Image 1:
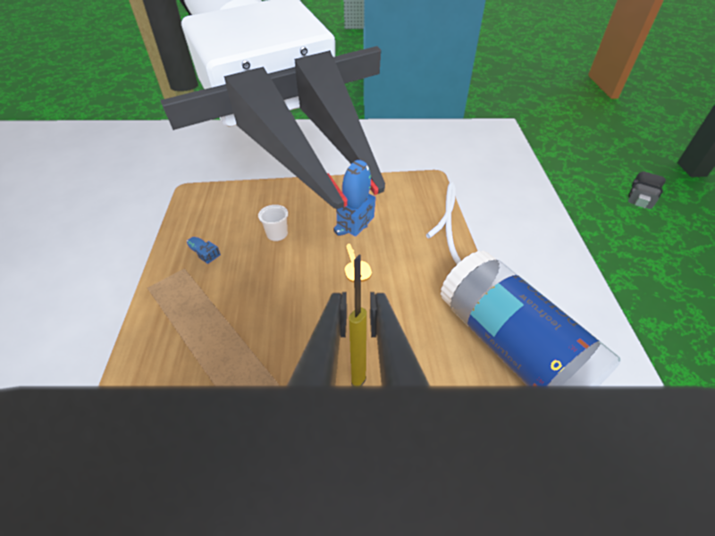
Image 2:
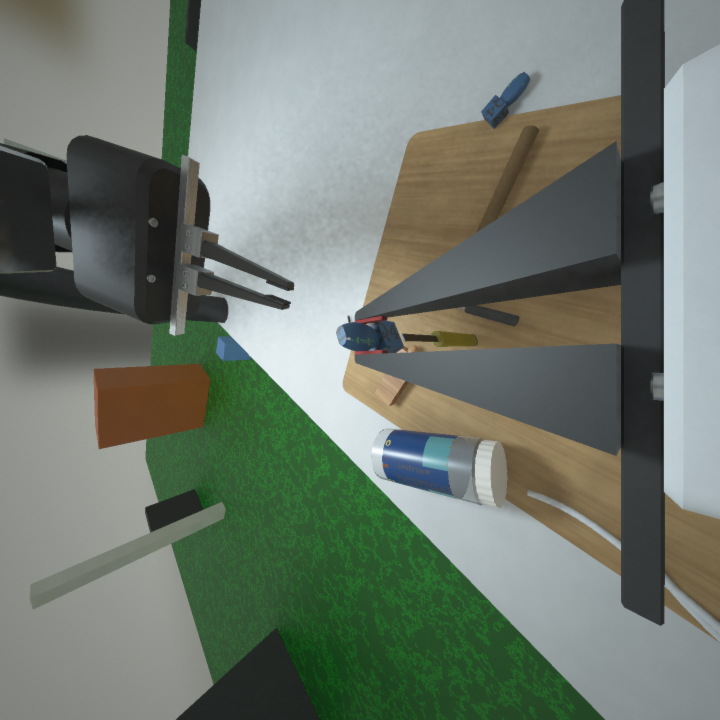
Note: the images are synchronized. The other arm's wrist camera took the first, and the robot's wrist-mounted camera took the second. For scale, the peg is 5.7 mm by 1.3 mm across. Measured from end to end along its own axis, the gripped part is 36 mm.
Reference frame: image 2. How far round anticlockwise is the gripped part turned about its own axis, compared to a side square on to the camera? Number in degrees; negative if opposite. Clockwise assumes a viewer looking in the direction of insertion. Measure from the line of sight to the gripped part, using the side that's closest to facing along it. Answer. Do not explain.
34
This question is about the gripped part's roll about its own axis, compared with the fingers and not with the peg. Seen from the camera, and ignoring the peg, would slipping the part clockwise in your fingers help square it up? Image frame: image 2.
Yes
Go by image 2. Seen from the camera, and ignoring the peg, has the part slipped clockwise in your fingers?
No
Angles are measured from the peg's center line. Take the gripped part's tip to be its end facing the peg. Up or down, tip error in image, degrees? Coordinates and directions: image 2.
Down 2°
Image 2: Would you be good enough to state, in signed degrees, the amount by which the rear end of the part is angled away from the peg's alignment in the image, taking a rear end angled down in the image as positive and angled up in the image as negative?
-2°
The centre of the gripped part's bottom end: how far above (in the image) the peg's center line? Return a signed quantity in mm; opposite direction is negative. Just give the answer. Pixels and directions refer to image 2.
-2
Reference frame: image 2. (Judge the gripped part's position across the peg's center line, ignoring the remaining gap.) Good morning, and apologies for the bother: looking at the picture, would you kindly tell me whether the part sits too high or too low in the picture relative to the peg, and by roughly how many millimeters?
Too low, by 2 mm
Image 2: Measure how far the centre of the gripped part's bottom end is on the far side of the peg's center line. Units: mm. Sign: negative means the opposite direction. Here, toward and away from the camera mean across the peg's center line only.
-5
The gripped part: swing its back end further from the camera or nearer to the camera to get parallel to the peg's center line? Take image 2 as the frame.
nearer
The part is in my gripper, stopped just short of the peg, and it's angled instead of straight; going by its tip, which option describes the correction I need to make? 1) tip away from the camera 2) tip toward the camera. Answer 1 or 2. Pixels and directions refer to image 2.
1
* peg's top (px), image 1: (357, 257)
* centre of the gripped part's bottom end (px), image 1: (355, 221)
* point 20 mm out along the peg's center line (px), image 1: (356, 229)
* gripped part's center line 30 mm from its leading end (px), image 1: (356, 177)
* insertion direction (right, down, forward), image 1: [0.01, 0.70, 0.72]
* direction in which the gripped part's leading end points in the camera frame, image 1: [-0.02, 0.58, 0.81]
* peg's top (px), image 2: (402, 337)
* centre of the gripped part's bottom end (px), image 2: (391, 339)
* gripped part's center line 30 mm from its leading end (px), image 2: (350, 336)
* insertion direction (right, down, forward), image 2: [0.67, -0.05, 0.74]
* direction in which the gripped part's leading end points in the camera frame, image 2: [0.77, 0.00, 0.63]
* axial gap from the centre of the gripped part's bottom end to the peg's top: 20 mm
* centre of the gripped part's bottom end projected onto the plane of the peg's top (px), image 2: (410, 340)
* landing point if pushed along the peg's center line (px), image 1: (356, 250)
